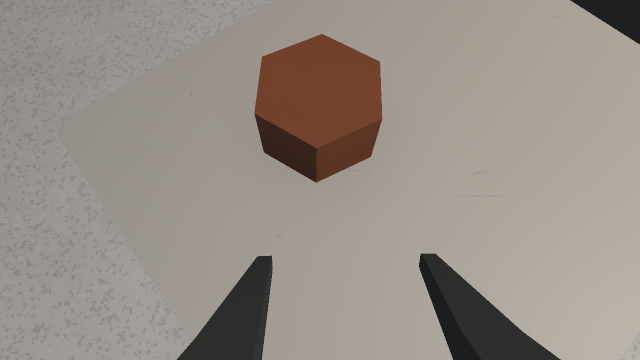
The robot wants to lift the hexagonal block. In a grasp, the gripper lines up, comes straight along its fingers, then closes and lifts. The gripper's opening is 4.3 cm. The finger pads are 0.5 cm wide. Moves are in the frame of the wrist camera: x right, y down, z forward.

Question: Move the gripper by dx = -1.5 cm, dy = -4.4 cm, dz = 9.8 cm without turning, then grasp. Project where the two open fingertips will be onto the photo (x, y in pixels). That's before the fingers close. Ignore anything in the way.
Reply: (268, 143) and (345, 143)

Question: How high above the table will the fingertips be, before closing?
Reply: 2.5 cm

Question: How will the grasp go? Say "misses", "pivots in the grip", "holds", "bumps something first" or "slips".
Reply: bumps something first

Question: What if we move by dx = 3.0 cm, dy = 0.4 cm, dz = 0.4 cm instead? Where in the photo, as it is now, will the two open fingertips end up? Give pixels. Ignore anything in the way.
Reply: (372, 271) and (513, 269)

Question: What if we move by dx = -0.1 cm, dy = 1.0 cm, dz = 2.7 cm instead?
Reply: (279, 271) and (397, 269)

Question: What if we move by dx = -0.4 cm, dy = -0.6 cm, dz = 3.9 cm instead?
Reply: (276, 225) and (384, 224)

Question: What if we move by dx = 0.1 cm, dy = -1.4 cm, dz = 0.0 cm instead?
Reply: (277, 214) and (424, 212)

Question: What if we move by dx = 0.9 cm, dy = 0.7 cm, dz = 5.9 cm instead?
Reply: (310, 248) and (405, 247)

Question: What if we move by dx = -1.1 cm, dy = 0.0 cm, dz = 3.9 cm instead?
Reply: (258, 240) and (366, 238)
